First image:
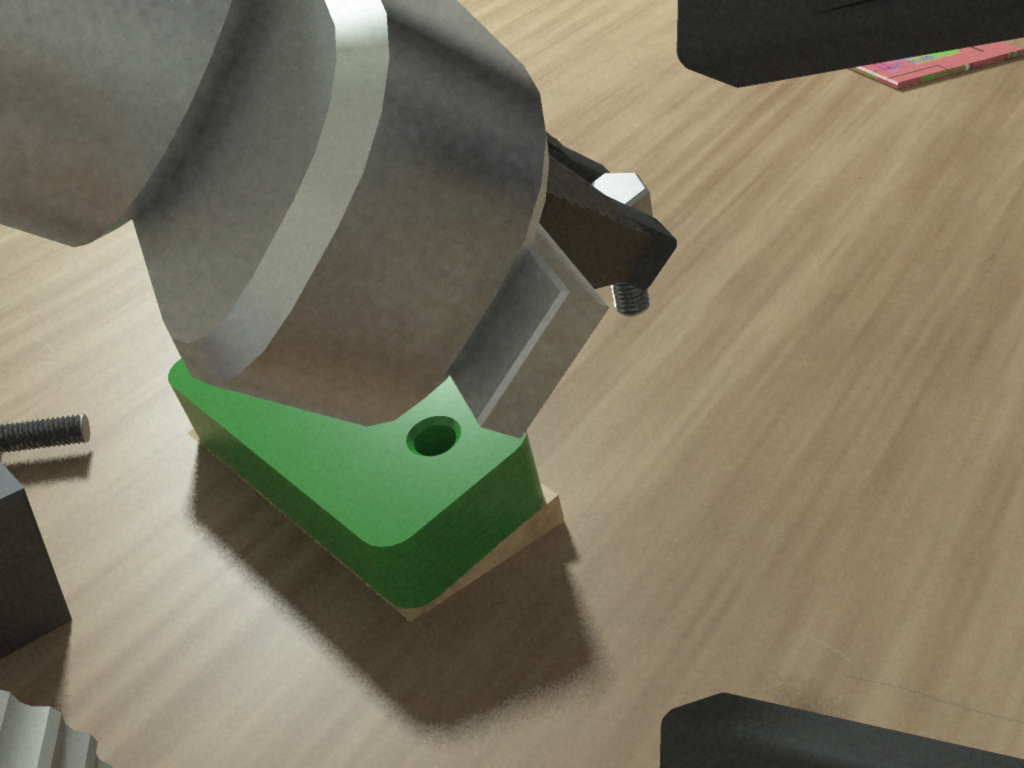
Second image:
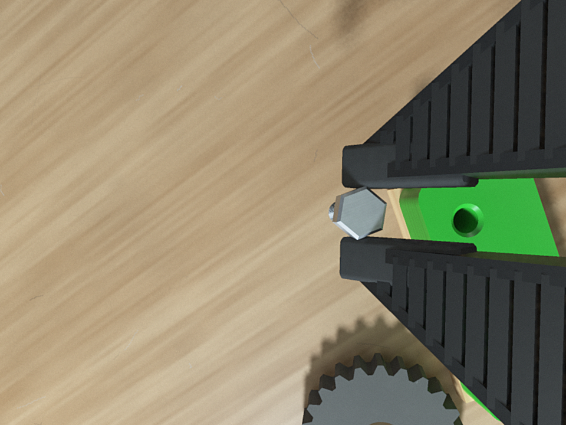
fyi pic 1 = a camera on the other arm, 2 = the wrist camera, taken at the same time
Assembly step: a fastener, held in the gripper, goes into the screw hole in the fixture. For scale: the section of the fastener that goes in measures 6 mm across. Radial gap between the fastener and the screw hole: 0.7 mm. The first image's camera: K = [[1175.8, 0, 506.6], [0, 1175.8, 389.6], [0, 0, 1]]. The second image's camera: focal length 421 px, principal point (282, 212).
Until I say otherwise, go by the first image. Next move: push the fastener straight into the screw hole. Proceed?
Not yet. Shift the fastener 38 mm to the left and 8 mm toward the viewer. Then guide it straight in.
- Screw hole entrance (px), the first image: (433, 435)
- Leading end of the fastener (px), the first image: (632, 305)
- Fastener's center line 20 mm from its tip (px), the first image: (617, 208)
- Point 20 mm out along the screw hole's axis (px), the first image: (403, 348)
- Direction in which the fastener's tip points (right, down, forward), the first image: [0.19, 0.72, 0.67]
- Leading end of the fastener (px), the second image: (339, 212)
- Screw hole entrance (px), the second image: (467, 220)
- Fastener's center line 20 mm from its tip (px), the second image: (358, 212)
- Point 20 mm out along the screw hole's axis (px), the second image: (509, 222)
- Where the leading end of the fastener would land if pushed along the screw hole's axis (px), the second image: (332, 212)
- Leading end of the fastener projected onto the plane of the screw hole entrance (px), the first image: (640, 352)
